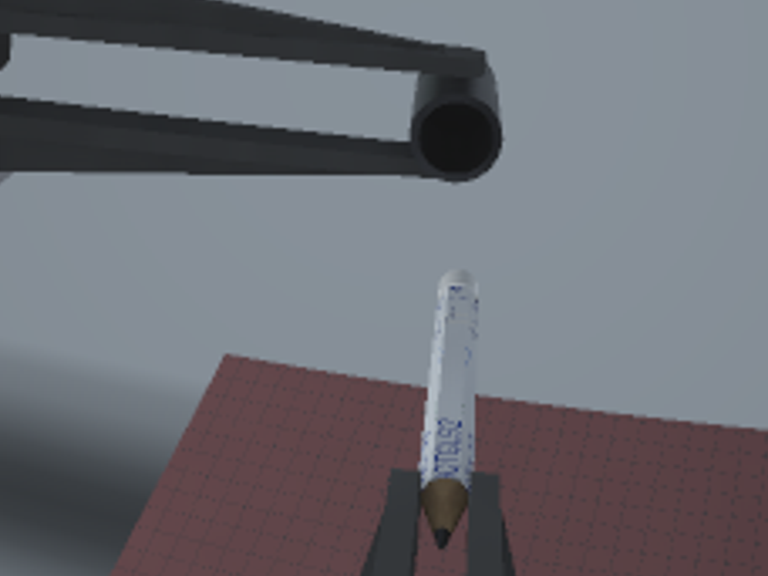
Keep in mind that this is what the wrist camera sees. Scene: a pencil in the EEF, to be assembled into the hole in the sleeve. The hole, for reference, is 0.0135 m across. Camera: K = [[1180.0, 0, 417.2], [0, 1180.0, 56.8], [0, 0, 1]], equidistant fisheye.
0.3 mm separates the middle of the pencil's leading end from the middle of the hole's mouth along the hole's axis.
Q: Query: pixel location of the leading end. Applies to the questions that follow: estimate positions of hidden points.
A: [458, 285]
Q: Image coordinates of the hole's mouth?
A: [455, 138]
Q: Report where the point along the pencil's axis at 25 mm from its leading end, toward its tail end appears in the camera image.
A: [455, 340]
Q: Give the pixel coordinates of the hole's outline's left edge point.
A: [418, 138]
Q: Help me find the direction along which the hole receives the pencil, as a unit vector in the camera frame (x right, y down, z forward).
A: [0.03, -0.23, 0.97]
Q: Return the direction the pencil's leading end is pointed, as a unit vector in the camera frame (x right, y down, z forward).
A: [0.06, -0.18, 0.98]
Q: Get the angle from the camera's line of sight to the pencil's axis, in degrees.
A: 22
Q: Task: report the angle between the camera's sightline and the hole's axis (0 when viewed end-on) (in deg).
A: 17
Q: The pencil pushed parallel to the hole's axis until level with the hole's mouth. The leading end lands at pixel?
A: [458, 284]
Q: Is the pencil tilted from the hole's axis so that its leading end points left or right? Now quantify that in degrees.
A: 1 deg right
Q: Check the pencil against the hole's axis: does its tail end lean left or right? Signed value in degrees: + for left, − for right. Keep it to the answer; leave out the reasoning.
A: 1
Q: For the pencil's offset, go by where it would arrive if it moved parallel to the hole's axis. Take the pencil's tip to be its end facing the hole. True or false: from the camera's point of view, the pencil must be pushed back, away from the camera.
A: False
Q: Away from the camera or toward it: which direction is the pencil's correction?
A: Toward the camera.
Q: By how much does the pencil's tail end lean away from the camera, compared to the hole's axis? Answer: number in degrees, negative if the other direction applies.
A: -3
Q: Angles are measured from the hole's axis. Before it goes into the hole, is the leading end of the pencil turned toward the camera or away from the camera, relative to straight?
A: away
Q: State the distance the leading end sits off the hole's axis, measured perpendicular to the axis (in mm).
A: 28.9
